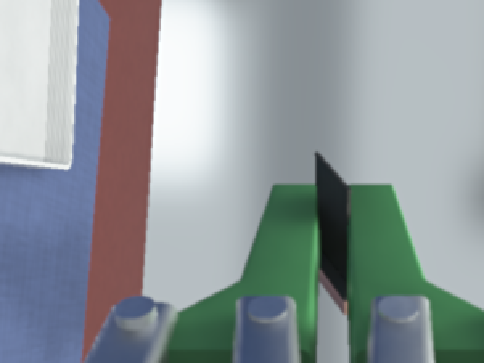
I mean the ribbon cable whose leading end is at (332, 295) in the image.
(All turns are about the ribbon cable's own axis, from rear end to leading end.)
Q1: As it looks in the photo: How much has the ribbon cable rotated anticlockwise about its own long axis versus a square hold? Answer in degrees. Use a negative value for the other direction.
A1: 31.2
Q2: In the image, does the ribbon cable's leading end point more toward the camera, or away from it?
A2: Away
